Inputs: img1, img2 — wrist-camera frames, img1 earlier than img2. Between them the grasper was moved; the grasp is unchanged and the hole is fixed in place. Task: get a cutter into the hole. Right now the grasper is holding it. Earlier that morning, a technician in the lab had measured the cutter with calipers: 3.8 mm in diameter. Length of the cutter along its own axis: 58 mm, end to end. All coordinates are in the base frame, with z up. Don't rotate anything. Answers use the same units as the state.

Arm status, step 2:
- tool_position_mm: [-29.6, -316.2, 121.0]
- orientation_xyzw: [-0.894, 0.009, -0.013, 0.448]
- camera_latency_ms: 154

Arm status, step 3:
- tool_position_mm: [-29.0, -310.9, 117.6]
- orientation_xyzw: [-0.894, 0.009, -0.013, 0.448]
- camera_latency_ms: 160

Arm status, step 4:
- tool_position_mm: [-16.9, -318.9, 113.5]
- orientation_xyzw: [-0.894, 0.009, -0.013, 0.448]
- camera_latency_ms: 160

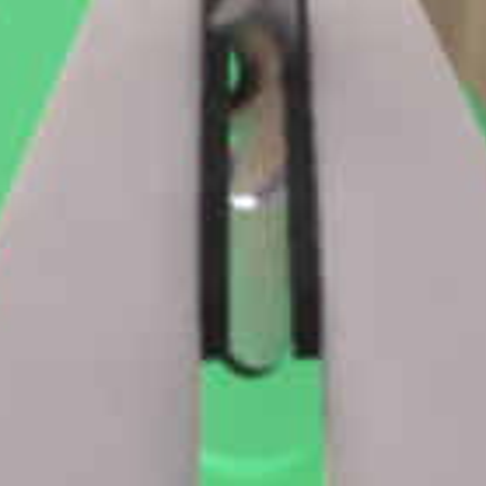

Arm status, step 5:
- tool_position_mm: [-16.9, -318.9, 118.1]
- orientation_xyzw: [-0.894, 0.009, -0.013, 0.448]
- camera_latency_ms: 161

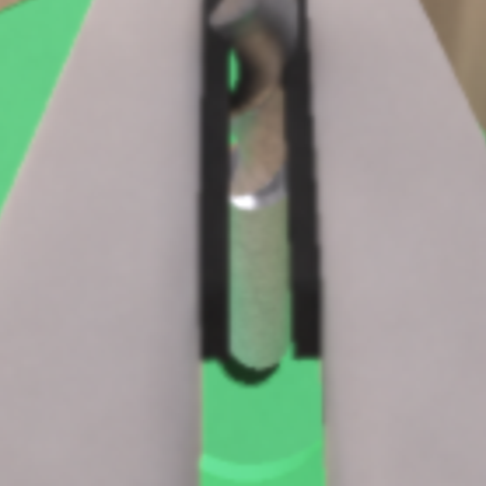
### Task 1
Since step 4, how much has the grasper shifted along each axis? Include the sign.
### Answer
[0.0, 0.0, 4.6]
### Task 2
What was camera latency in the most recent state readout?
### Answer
161 ms
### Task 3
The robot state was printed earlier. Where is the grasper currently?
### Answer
[-16.9, -318.9, 118.1]
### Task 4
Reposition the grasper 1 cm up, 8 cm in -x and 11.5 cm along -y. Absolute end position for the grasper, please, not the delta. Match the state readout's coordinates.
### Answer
[-96.9, -433.9, 128.1]
